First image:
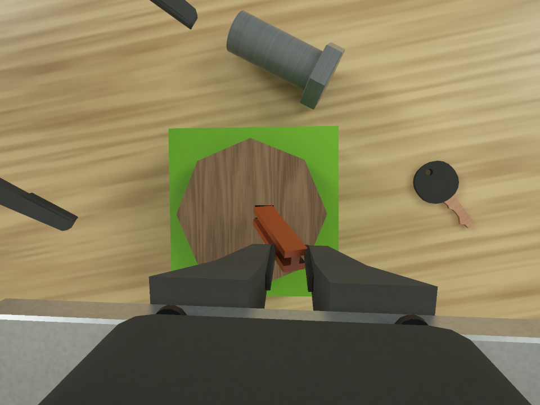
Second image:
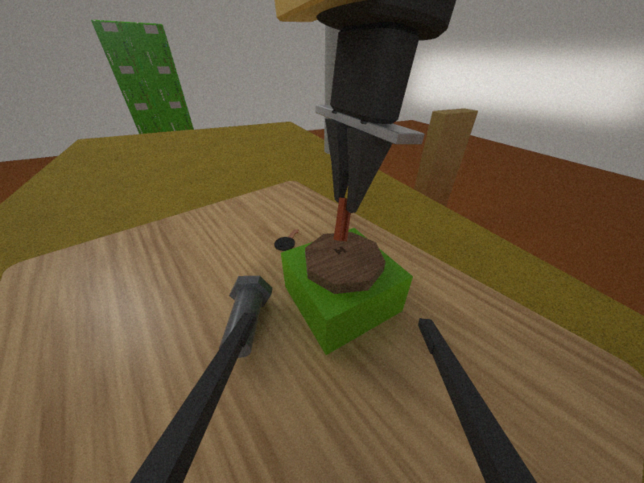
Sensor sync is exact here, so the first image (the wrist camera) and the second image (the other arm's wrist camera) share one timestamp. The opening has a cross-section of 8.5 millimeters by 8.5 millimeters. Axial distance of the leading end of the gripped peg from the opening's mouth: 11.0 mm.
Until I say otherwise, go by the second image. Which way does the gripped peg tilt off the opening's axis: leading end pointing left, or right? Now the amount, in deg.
left, 5.2 degrees

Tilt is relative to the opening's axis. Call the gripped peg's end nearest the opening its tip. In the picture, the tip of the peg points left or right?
left

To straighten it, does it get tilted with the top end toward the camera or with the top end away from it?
Top toward

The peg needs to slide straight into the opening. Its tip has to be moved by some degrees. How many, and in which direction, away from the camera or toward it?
31.0 degrees, away from the camera.

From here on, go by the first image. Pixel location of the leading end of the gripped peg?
(262, 215)

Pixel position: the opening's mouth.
(264, 214)

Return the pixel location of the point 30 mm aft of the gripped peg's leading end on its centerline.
(290, 253)

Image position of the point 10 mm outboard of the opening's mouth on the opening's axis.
(262, 216)

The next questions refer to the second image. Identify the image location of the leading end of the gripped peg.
(340, 240)

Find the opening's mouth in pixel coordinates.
(340, 250)

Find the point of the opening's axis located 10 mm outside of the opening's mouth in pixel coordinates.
(340, 241)

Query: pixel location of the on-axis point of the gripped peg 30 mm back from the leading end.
(345, 203)

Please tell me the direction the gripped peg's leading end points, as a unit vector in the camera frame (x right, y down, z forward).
[-0.14, 0.99, 0.09]

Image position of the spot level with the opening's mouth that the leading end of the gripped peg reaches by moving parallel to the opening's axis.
(339, 250)

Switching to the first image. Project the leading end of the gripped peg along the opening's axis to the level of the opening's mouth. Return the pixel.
(264, 213)
